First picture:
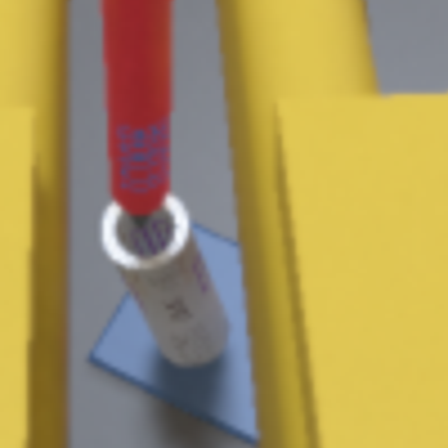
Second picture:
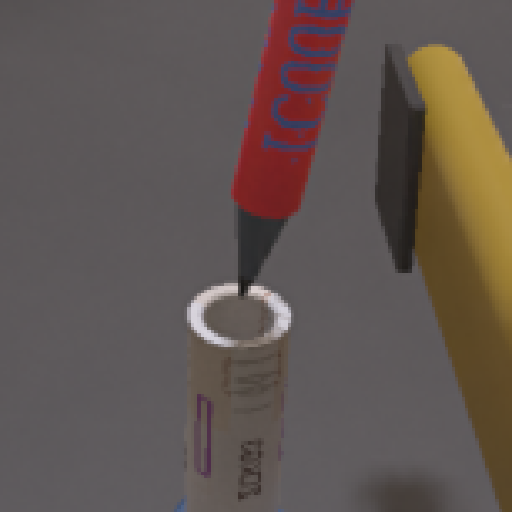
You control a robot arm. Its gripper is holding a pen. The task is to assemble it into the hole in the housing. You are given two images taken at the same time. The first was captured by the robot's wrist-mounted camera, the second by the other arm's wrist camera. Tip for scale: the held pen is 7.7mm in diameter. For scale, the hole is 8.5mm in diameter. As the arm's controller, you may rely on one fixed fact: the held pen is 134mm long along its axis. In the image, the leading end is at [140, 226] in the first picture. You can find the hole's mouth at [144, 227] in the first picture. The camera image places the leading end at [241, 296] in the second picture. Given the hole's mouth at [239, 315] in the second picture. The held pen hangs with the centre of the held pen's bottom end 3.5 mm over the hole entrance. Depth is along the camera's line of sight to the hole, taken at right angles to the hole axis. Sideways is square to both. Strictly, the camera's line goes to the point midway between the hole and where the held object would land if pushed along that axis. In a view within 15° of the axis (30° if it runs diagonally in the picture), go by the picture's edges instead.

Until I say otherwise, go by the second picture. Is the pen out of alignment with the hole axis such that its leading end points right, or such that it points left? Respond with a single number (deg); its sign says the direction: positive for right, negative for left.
-9
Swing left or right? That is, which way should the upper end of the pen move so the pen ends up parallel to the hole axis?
left
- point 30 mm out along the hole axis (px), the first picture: [103, 139]
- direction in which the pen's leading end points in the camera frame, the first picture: [-0.02, 0.54, 0.84]
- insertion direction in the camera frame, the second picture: [-0.02, 0.84, 0.54]
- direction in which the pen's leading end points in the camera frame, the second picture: [-0.18, 0.83, 0.52]
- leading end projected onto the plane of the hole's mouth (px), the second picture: [240, 321]
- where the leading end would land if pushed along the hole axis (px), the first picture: [144, 235]
